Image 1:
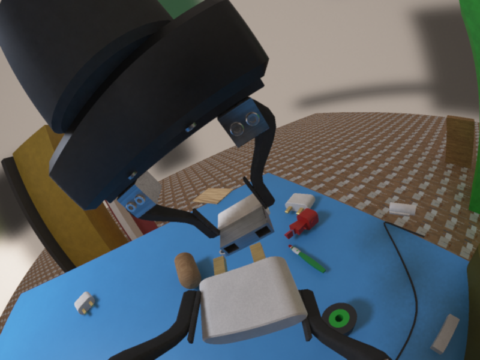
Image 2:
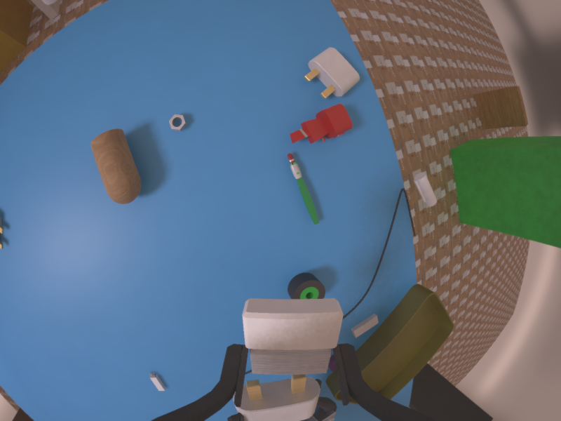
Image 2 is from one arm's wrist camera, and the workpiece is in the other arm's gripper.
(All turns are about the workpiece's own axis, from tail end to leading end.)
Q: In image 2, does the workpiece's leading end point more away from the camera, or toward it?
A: Toward

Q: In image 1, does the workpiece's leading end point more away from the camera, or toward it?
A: Away

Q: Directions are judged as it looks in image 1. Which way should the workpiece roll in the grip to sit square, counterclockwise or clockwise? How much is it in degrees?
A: Clockwise, 21 degrees
